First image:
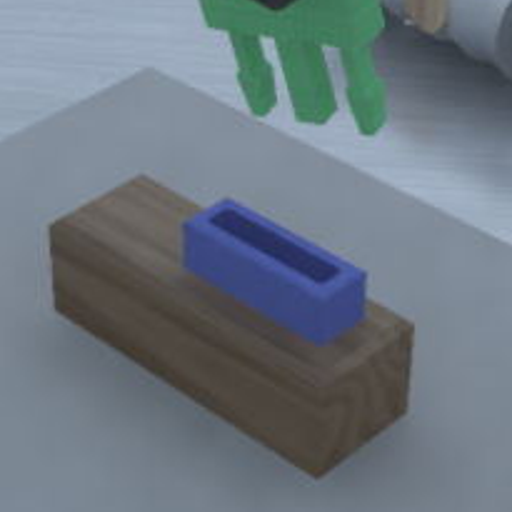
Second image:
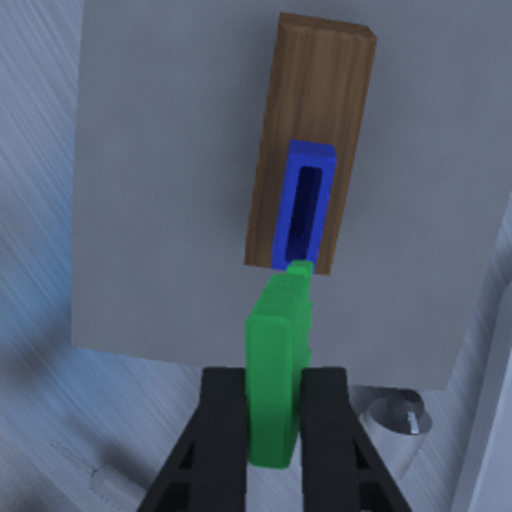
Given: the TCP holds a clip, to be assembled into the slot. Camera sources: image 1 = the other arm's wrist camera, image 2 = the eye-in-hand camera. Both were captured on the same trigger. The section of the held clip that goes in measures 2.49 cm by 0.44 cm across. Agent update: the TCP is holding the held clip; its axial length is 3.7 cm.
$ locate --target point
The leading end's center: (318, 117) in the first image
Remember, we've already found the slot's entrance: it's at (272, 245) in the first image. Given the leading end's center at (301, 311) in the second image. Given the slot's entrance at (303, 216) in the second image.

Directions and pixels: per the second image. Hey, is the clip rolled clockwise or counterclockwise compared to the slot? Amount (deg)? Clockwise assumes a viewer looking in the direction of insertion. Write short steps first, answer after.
Across its leading end, its midline runs from (291, 310) to (312, 311)
Matched to the slot, that would run from (291, 308) to (312, 313)
So it's rolled about 9° counterclockwise
=> 9° counterclockwise

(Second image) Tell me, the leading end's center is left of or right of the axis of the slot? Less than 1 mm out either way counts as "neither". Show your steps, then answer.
Leading end at (301, 311), slot at (303, 216)
Gap along the axis ≈ 28.2 mm
Pushed straight in, it lands at (298, 247)
Its miss has a component of 7.0 px left
Scale that way ≈ 4.12 px/mm
Offset = 7.0 / 4.12 = 1.7 mm
=> Left

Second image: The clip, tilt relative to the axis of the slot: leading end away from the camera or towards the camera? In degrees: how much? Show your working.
Leading end at (301, 311)
30 mm back along its center line: (275, 380)
If it were straight, that would be at (307, 407)
The difference has a component of 25.3 px towards the camera
At about 4.4 px/mm, that's 25.3 / 4.4 = 5.8 mm
Its tail end leans asin(5.8 / 30) = 11° that way, so its leading end points away from the camera
=> 11° away

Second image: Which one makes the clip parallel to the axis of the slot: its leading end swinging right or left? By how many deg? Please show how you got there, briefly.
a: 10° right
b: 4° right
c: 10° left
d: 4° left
Leading end at (301, 311)
30 mm back along its center line: (275, 380)
If it were straight, that would be at (307, 407)
The difference has a component of 30.1 px left
At about 5.97 px/mm, that's 30.1 / 5.97 = 5.0 mm
Its tail end leans asin(5.0 / 30) = 10° that way, so its leading end points right
=> c

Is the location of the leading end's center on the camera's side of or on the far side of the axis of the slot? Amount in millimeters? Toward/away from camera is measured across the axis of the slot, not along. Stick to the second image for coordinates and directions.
8.3 mm to the far side

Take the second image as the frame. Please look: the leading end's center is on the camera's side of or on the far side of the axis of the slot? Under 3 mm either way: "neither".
Far side
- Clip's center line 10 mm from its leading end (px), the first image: (303, 63)
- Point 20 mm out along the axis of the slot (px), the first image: (275, 142)
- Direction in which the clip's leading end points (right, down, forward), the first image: [0.26, 0.76, 0.59]
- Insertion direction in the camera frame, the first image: [0.01, 0.82, 0.58]
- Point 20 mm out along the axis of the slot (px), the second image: (306, 257)
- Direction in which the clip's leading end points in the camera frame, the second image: [0.19, -0.15, 0.97]
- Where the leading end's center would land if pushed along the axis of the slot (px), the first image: (312, 265)

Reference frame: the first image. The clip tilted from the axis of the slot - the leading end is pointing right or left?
Right

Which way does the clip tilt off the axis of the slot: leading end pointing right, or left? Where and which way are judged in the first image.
Right
